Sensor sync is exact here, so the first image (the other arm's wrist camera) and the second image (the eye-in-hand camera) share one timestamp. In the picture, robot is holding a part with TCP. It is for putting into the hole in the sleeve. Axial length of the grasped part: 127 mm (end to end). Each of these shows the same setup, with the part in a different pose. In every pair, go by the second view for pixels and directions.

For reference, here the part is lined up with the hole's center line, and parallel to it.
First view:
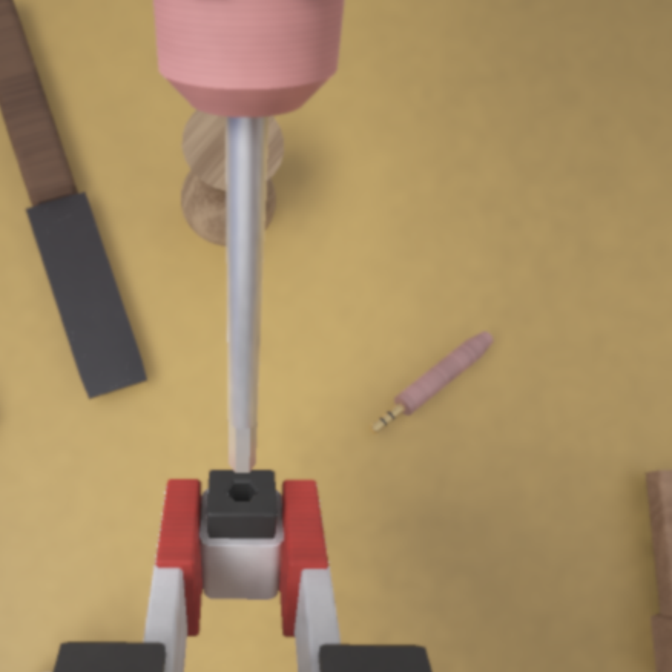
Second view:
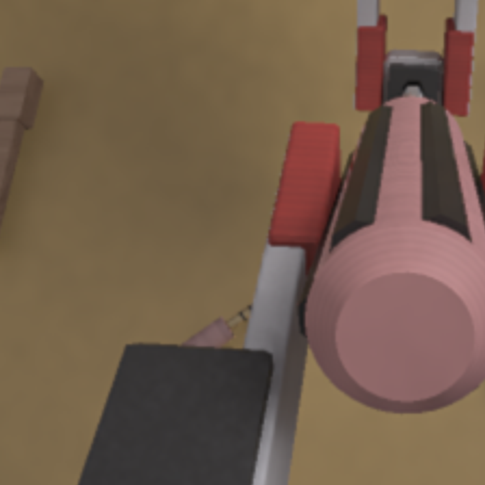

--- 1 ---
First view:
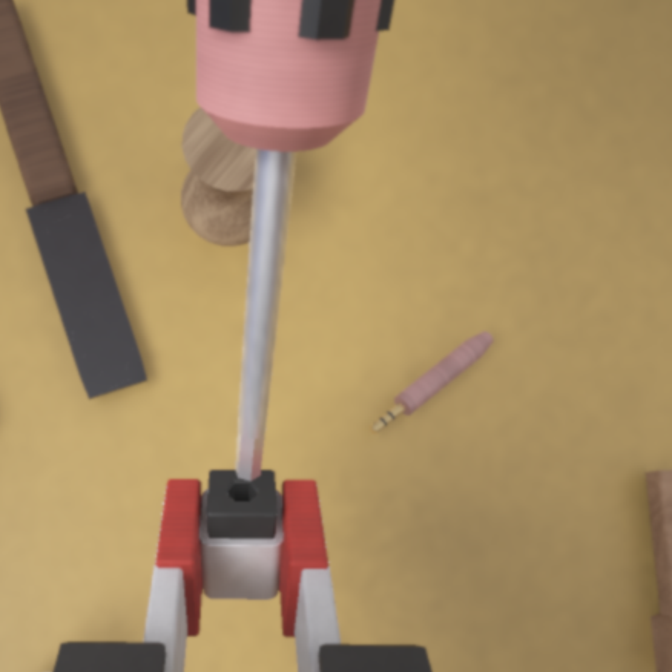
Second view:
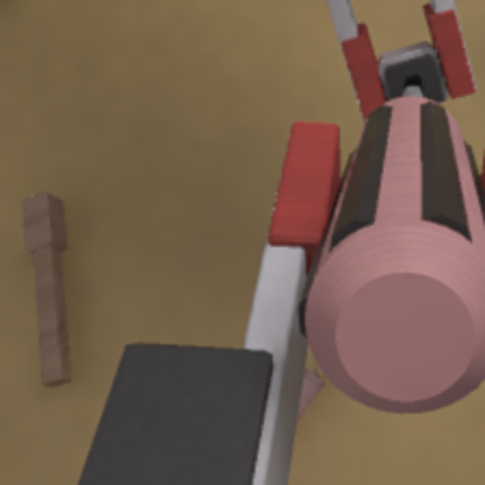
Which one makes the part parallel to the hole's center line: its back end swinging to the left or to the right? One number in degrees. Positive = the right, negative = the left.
2.6
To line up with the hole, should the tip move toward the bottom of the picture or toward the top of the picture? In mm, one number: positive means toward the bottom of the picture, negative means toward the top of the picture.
-2
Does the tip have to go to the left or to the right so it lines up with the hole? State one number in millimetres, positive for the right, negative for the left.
1
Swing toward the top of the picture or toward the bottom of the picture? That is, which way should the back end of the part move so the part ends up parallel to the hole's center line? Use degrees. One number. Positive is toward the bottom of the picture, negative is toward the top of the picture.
-0.6

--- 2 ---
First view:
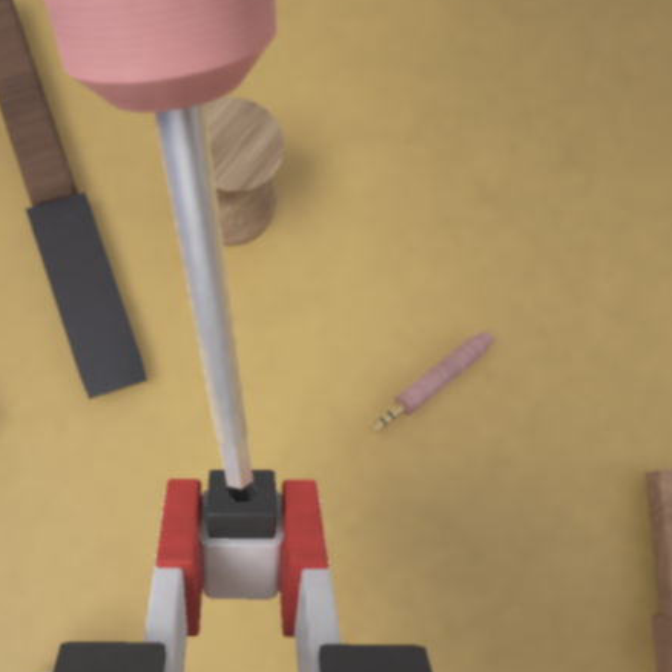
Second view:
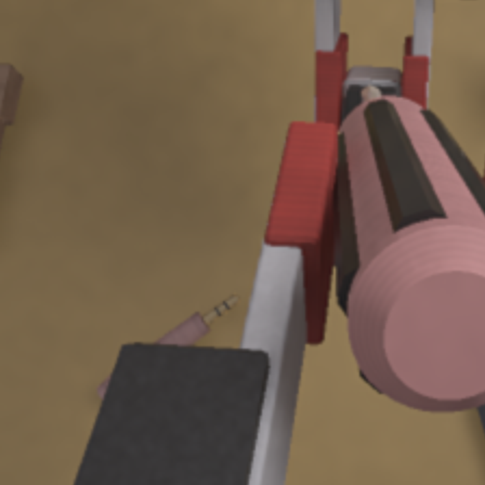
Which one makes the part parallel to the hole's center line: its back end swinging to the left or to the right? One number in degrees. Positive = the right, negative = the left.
-6.5
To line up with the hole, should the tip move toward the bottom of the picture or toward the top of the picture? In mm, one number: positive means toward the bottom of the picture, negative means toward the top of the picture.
7
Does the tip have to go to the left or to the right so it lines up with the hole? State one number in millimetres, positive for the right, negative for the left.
-1
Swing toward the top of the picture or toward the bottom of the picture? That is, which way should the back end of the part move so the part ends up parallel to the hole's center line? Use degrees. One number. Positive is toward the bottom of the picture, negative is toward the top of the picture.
3.7

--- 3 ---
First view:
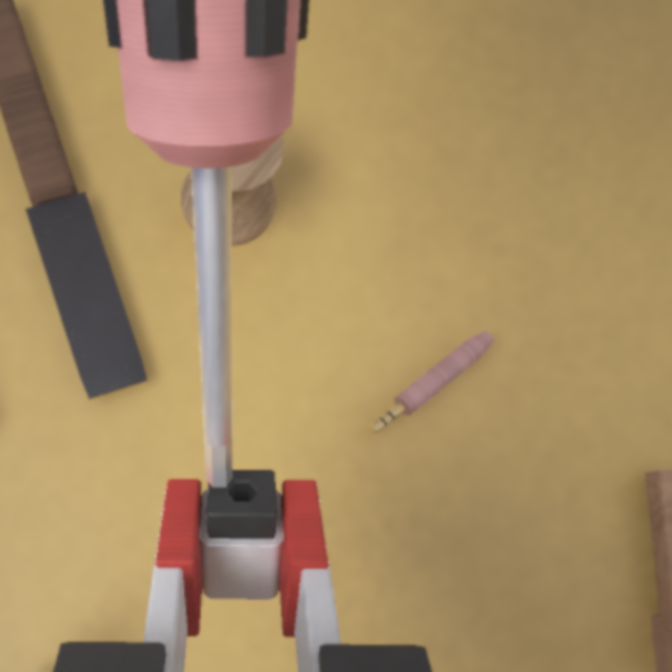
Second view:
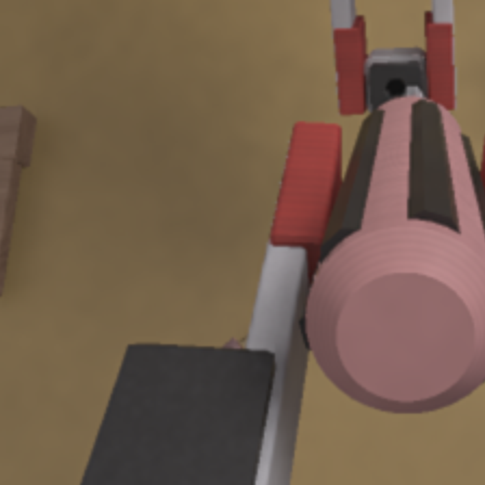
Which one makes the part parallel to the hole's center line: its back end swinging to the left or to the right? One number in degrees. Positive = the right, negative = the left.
0.0
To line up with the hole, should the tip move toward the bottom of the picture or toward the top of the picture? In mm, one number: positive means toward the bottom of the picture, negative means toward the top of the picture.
-1
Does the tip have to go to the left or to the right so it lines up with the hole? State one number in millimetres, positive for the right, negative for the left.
-4
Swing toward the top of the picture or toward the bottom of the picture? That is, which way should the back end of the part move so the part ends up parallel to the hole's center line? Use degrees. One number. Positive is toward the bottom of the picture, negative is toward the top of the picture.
0.0
